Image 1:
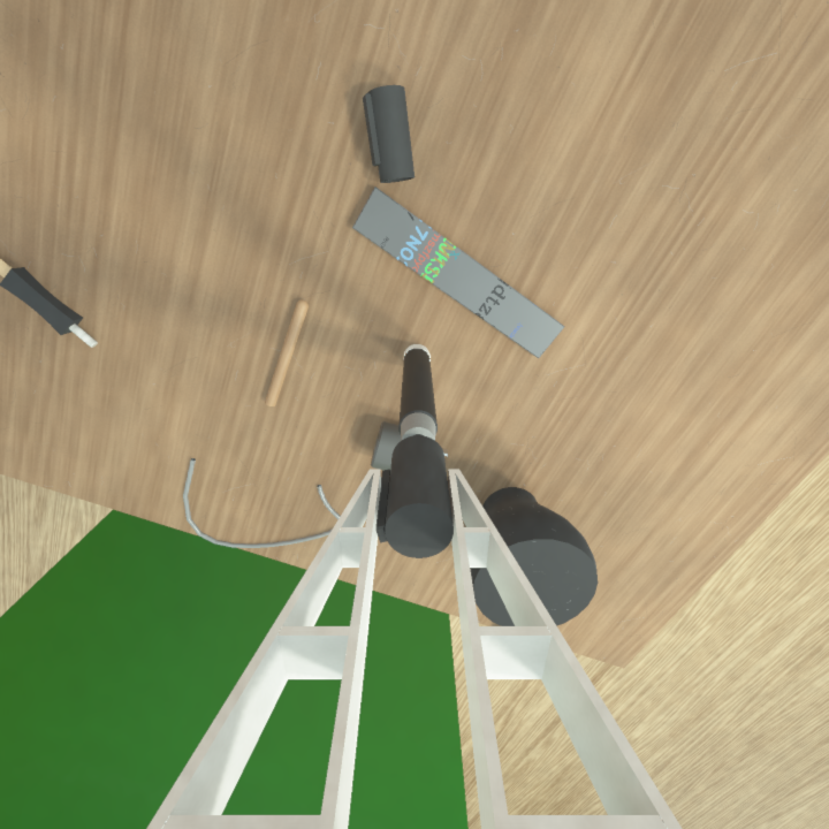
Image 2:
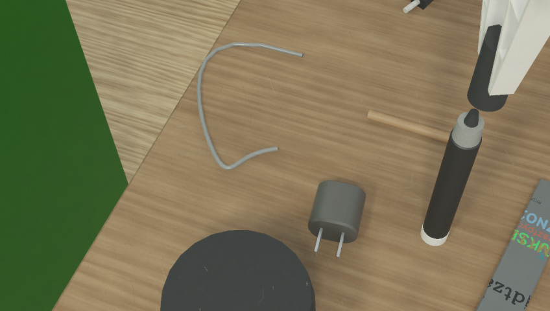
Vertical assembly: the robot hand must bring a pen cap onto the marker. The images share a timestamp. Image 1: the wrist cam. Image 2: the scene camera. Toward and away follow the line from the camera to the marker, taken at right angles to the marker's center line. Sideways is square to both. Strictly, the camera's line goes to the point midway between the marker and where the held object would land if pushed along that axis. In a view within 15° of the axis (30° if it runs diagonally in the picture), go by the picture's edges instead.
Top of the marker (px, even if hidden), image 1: (418, 452)
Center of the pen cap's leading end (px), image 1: (418, 458)
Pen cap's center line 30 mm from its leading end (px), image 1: (419, 517)
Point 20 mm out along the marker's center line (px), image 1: (419, 485)
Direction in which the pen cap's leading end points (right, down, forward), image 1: [0.00, -0.41, 0.91]
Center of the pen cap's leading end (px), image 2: (486, 97)
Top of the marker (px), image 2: (474, 111)
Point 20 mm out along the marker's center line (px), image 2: (483, 82)
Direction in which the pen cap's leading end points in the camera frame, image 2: [0.02, 0.58, 0.81]
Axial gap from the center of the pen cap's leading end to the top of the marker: 9.7 mm
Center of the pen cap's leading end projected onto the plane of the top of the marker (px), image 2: (481, 111)
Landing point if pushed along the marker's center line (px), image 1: (417, 443)

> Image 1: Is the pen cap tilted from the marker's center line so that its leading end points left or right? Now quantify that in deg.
0°

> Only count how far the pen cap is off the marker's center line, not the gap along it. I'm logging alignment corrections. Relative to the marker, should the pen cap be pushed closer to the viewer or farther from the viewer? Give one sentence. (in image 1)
It should be pushed farther from the viewer.

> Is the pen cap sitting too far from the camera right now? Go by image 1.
No

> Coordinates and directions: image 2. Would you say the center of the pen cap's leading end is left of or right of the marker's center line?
Right

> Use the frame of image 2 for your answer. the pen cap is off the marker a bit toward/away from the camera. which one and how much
away, 1.6 mm

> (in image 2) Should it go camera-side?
Yes.
